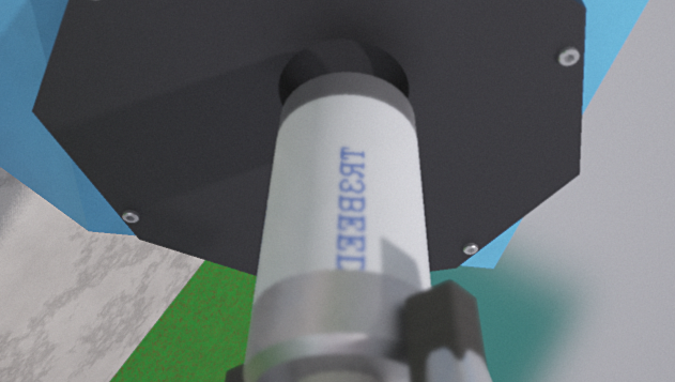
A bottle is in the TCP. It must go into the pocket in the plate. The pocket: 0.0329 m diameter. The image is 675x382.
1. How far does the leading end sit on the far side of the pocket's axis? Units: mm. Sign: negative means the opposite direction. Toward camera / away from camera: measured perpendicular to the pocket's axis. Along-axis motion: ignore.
-1.9
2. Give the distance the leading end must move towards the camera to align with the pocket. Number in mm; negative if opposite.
-1.9
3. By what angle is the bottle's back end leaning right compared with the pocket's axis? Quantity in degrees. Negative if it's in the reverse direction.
0
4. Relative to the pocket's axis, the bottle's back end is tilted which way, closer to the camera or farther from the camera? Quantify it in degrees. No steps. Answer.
0°
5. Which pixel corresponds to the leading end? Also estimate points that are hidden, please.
(348, 118)
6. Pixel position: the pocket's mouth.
(344, 92)
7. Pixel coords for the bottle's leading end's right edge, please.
(405, 120)
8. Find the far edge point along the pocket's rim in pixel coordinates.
(342, 138)
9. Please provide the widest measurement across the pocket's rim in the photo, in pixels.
130 px
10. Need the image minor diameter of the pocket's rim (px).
99 px
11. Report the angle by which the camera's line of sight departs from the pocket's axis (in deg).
41°
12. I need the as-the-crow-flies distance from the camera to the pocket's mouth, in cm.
15.0 cm
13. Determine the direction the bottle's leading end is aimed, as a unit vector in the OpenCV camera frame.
[-0.01, -0.69, 0.72]
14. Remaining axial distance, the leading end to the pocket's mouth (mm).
11.5 mm
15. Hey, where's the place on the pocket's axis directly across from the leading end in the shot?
(343, 124)
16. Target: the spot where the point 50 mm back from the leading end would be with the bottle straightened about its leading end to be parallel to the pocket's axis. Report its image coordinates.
(343, 314)
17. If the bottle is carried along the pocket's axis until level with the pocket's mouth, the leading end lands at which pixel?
(348, 87)
